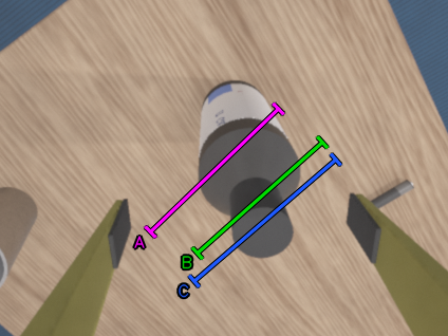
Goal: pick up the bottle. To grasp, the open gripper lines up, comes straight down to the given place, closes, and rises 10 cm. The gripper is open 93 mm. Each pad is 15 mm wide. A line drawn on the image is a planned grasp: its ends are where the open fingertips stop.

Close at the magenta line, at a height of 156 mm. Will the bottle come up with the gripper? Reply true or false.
false
